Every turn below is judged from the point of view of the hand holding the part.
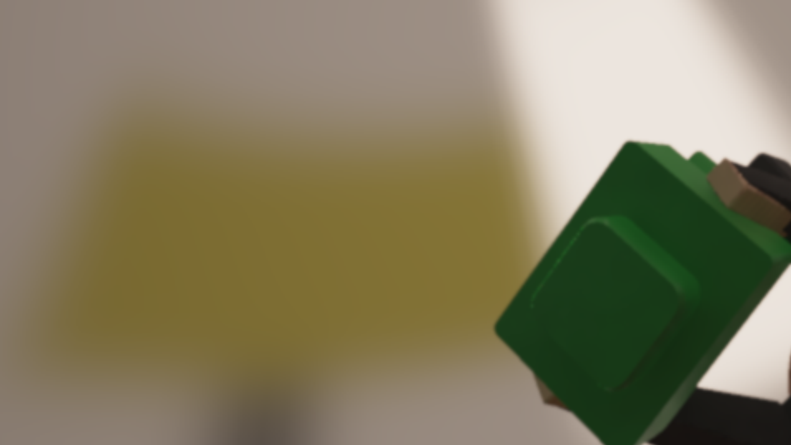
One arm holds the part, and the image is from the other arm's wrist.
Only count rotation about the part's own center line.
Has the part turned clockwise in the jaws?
yes
